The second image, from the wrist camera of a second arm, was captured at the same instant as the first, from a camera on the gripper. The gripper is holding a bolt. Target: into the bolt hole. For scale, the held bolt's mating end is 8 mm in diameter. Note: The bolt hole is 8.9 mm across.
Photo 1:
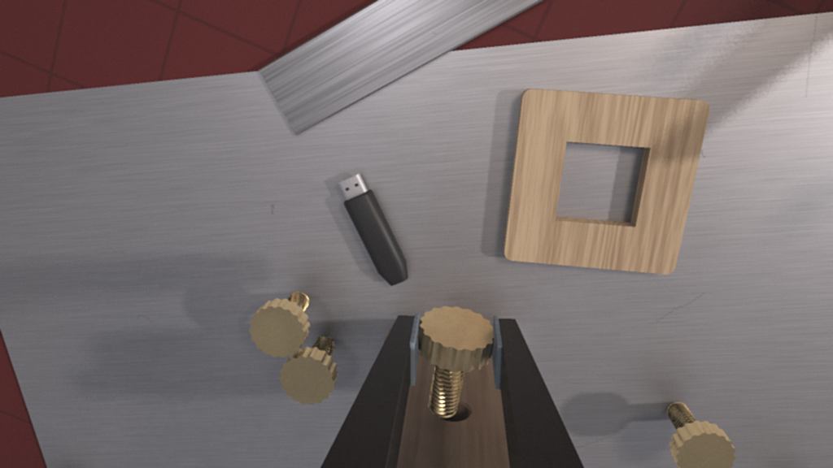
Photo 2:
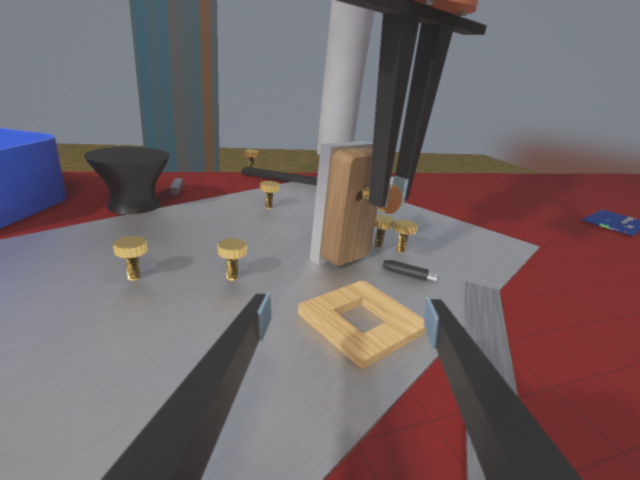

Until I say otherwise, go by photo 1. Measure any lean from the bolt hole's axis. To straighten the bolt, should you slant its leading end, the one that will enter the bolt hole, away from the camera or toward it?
toward
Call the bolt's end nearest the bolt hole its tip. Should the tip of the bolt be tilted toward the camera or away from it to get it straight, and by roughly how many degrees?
Toward the camera, 7°
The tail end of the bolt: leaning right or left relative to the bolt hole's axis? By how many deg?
right, 8°
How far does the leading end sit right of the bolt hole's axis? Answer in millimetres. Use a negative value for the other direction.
-3.0
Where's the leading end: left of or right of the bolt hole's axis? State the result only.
left
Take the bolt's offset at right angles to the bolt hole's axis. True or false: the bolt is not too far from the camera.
True
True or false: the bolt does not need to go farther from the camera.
False
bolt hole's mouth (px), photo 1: (453, 410)
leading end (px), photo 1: (442, 408)
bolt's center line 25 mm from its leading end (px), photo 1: (457, 331)
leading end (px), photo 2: (366, 193)
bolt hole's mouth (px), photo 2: (360, 196)
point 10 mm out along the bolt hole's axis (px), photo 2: (370, 200)
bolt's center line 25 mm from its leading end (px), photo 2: (391, 199)
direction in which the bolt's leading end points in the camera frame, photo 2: [-0.57, -0.28, 0.77]
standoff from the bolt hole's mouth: 2.6 mm
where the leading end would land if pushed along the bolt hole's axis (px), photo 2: (363, 192)
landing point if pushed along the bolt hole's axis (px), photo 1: (442, 416)
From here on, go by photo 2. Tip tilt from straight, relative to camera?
10° away from the camera.
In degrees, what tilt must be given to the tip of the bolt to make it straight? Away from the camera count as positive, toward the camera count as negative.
-10°
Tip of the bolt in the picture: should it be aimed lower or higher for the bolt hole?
higher
